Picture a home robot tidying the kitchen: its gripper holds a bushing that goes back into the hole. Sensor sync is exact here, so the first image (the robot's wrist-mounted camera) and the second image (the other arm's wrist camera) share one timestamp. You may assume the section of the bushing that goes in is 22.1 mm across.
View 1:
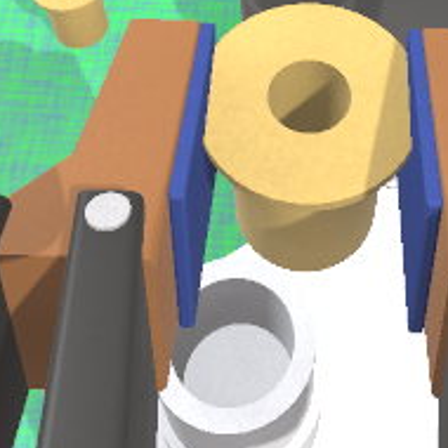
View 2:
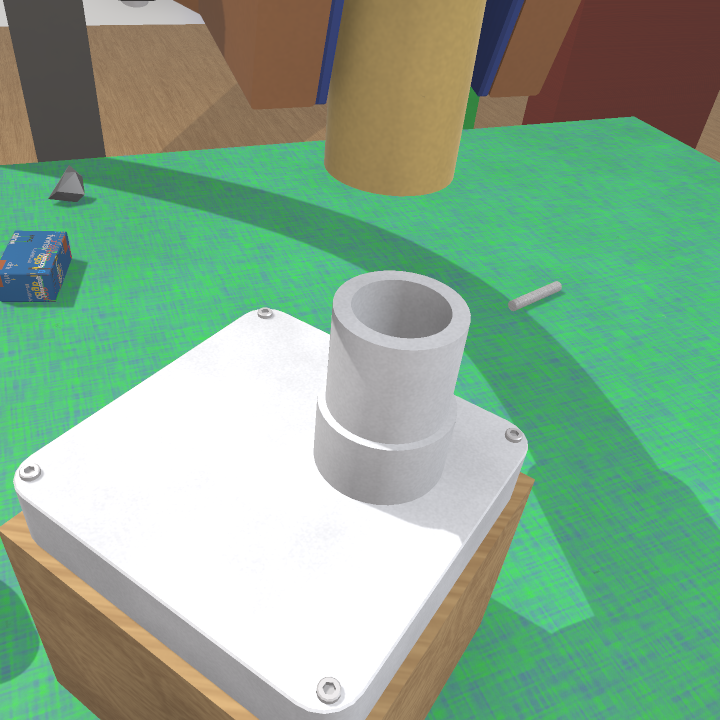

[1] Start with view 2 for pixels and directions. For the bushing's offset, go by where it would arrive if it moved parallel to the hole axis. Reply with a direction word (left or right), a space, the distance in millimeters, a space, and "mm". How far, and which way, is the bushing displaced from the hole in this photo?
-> left 6.2 mm

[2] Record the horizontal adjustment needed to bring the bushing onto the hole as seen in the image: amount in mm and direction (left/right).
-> 6.2 mm right

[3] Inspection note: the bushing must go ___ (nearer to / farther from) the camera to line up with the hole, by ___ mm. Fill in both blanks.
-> Farther from, 14.5 mm

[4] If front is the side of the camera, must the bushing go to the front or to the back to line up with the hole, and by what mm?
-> To the back, 14.5 mm.
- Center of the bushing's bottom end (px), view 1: (305, 202)
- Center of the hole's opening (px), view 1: (232, 340)
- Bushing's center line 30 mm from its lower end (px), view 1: (309, 105)
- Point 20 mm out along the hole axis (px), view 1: (227, 302)
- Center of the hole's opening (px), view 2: (401, 307)
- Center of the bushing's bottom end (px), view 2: (388, 166)
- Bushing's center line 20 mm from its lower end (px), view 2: (404, 40)
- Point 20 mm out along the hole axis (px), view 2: (414, 225)
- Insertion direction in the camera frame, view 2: [-0.09, 0.77, 0.63]
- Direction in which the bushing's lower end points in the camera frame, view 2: [-0.09, 0.77, 0.63]
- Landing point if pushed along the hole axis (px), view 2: (367, 342)
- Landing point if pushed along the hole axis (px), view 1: (302, 287)
